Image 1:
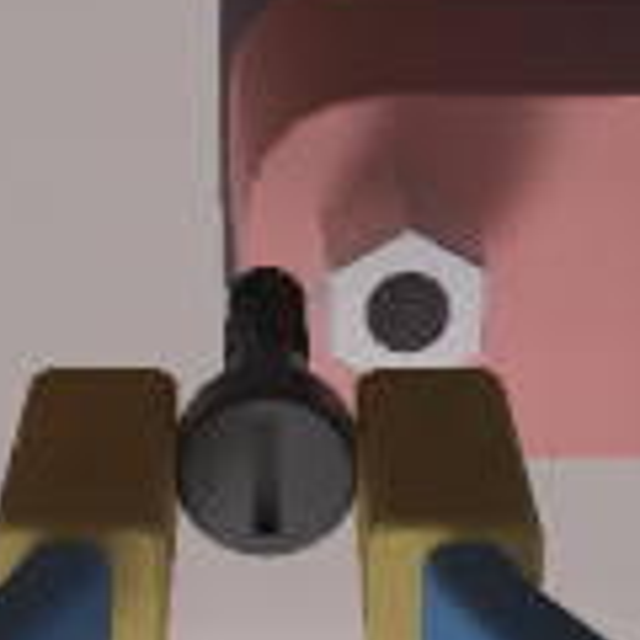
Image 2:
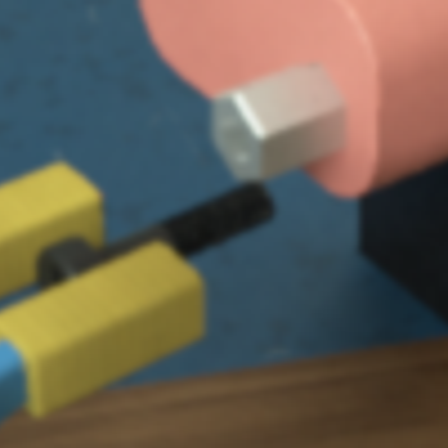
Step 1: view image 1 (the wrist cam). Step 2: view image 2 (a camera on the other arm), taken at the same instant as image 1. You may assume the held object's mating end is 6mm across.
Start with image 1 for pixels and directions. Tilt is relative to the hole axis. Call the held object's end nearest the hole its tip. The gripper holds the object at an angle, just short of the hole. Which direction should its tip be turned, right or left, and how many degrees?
Left, 2 degrees
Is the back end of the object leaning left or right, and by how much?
Left, 2°
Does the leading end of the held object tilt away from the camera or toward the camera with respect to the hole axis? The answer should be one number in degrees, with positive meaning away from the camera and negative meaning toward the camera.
+1
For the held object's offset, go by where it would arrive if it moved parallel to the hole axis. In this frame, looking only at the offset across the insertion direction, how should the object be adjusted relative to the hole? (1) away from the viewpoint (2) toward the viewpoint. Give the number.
1
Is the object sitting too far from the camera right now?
No
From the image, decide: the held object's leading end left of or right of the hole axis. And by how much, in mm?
10.2 mm left
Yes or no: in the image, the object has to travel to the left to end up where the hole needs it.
No
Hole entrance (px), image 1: (407, 313)
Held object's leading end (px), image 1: (266, 302)
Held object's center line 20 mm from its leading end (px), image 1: (266, 408)
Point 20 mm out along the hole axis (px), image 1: (437, 417)
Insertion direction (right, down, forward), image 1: [-0.04, -0.42, 0.91]
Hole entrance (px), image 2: (235, 138)
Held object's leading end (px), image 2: (262, 200)
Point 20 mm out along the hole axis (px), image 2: (105, 189)
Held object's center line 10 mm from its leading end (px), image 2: (198, 228)
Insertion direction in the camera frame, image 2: [0.78, -0.33, 0.53]
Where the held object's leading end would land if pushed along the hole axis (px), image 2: (283, 191)
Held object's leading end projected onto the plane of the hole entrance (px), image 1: (264, 286)
